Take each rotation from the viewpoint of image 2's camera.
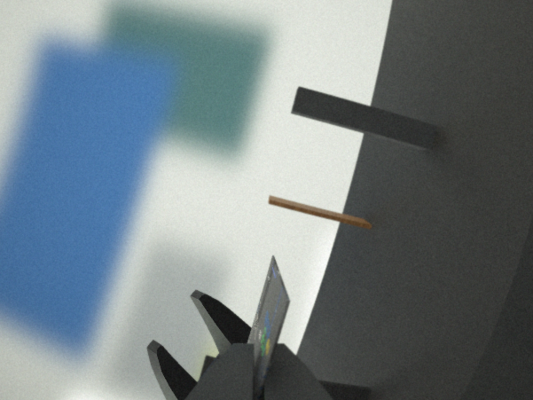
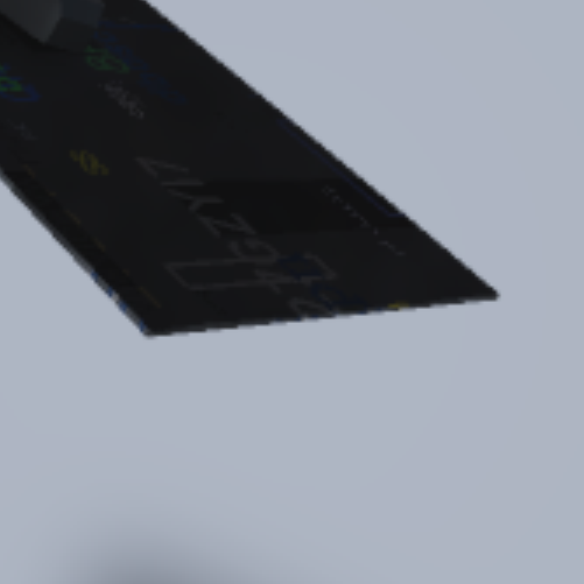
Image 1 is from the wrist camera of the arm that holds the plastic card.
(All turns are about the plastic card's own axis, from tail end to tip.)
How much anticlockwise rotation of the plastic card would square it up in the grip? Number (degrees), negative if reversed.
-15.1

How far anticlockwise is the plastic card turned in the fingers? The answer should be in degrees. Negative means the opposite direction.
15.1
